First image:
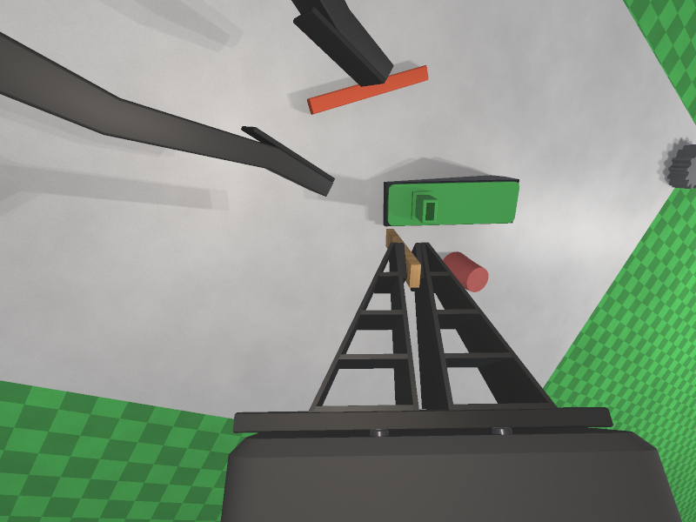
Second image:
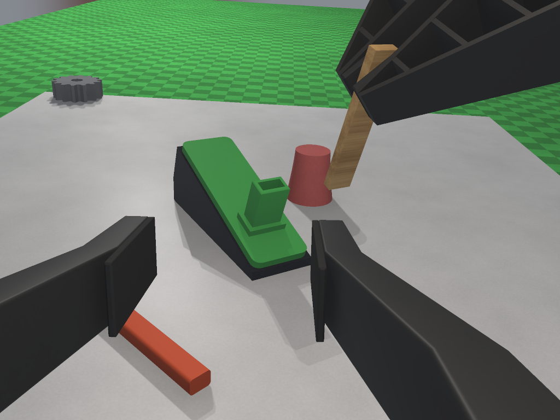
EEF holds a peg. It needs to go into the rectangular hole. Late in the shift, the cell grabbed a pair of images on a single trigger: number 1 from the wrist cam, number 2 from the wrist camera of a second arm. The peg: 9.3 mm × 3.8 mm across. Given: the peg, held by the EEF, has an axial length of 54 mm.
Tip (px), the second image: (336, 185)
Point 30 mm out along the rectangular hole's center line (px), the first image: (446, 223)
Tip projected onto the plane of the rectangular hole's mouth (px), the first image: (384, 228)
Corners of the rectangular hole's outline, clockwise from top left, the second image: (257, 182), (279, 178), (285, 186), (263, 190)
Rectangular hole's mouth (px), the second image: (271, 184)
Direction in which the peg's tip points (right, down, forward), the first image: [-0.06, -0.34, 0.94]
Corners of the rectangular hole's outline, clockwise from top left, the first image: (426, 202), (435, 202), (433, 220), (425, 220)
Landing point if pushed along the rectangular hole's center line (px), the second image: (322, 223)

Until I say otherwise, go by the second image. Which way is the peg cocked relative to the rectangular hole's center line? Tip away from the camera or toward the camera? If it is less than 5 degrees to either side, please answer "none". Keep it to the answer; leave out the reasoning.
none

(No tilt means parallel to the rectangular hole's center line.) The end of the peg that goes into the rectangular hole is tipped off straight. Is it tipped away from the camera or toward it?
toward

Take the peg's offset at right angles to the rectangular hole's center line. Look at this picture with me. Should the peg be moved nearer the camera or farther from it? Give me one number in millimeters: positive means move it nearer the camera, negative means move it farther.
-13.7 mm
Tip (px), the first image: (389, 237)
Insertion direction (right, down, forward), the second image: [-0.22, 0.73, 0.65]
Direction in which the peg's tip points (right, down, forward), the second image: [-0.20, 0.75, 0.63]
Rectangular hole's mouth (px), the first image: (430, 211)
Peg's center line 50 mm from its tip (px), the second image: (380, 59)
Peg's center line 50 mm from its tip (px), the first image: (412, 272)

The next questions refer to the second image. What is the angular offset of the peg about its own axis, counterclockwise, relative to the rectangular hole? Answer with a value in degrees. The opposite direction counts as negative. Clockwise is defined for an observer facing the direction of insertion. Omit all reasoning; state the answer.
-1.4

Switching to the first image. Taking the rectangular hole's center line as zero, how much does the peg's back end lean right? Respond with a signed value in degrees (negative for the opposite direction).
2.0

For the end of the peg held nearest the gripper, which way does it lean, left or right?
right
